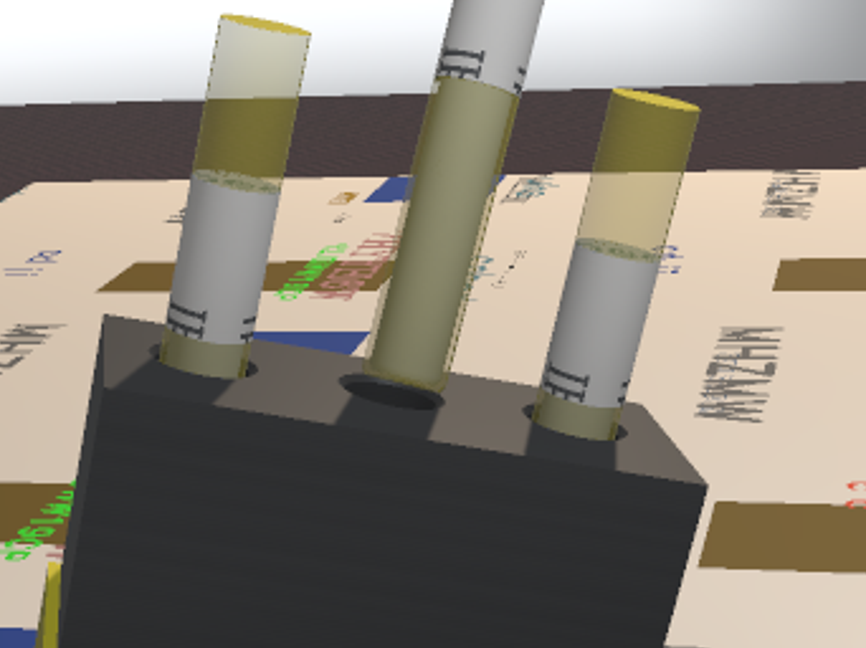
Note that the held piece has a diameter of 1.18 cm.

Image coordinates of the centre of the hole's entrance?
(391, 391)

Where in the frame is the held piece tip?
(402, 383)

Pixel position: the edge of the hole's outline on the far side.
(394, 379)

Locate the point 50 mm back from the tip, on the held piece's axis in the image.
(493, 22)

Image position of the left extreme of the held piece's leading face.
(364, 374)

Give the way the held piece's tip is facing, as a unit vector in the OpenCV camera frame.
[-0.24, 0.97, 0.08]

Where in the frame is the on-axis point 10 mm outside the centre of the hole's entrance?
(407, 321)

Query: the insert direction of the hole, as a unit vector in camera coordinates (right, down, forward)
[-0.19, 0.92, 0.34]

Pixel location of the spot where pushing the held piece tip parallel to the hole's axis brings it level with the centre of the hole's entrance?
(399, 394)

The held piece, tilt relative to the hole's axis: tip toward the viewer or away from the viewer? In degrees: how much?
Toward, 15.5°

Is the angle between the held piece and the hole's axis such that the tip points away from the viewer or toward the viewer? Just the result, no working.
Toward

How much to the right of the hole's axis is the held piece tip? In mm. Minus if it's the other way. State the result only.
1.2

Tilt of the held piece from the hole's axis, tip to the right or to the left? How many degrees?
Left, 1.8°
